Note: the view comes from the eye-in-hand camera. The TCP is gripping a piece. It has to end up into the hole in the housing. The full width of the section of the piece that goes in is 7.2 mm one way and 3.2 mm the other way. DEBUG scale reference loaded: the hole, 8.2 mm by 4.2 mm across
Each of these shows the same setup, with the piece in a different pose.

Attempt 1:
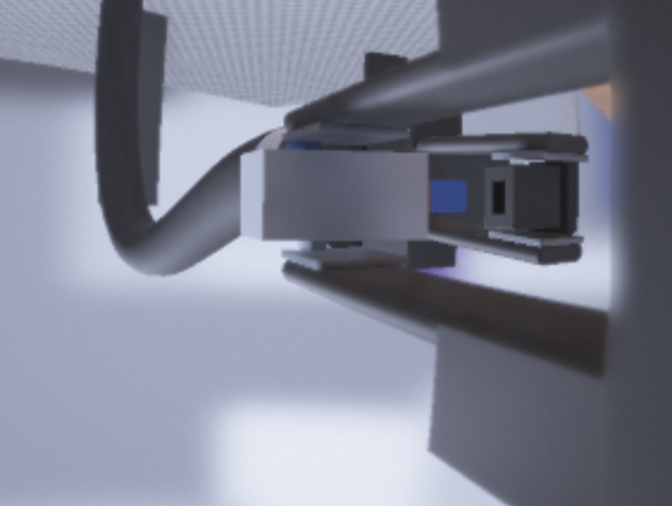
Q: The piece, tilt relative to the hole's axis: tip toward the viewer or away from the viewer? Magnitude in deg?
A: 0°
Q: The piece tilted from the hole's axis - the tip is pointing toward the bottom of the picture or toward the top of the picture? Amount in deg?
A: 0°
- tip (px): [463, 196]

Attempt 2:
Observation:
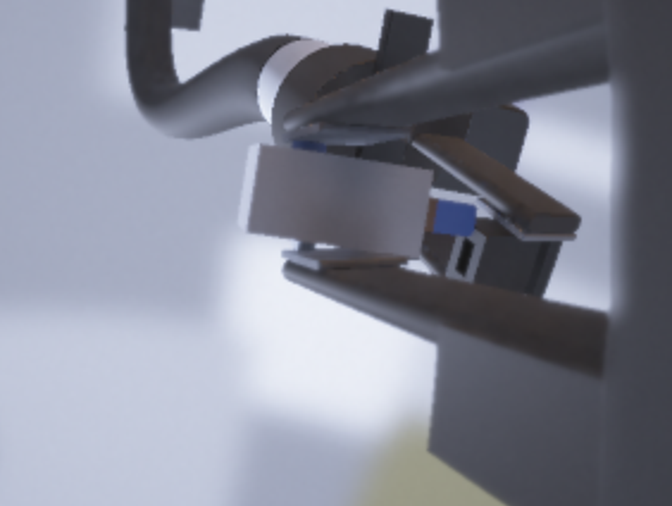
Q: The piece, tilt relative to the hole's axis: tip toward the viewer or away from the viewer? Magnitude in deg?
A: 5° toward
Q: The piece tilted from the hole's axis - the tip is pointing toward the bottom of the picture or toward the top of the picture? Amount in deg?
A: 5° down
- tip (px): [472, 220]

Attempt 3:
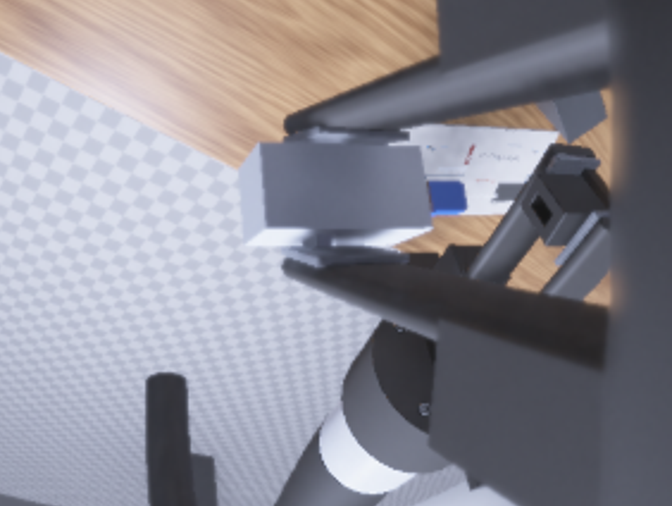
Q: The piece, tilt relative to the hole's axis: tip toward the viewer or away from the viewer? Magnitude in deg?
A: 6° away
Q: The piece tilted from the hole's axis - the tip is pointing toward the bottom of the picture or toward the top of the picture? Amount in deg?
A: 1° up
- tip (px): [463, 197]

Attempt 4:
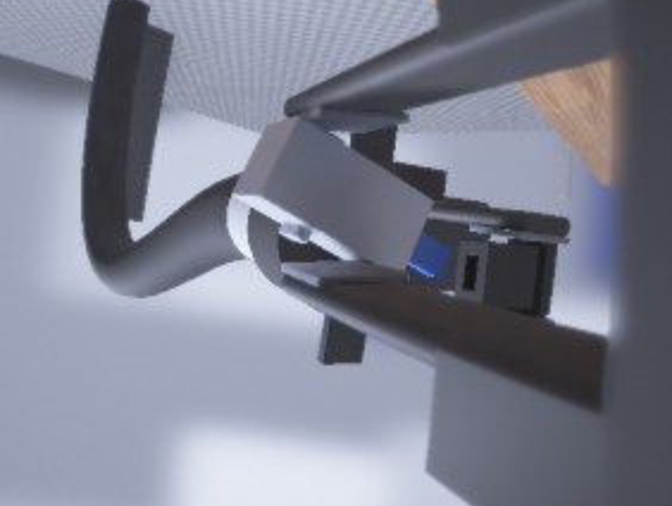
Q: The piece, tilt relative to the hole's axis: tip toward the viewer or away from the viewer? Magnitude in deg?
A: 5° away
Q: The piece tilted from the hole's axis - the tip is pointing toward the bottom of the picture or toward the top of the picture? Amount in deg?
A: 20° down
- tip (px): [442, 264]

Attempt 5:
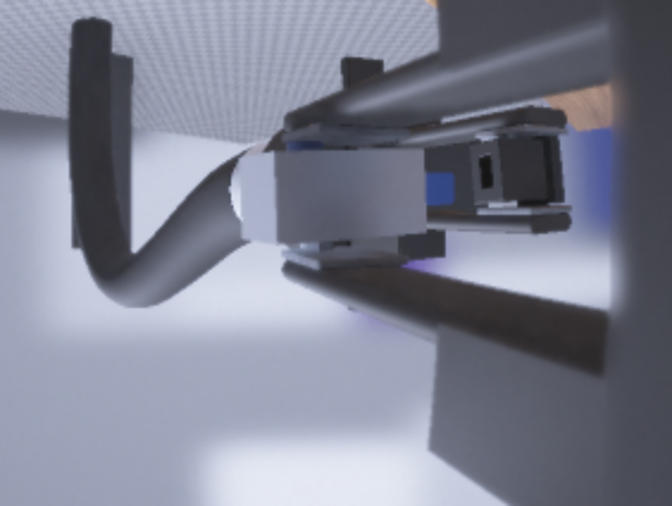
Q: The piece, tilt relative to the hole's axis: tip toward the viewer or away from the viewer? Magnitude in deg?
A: 5° away
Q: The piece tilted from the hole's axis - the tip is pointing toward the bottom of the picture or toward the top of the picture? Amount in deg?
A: 1° up
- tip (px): [450, 188]
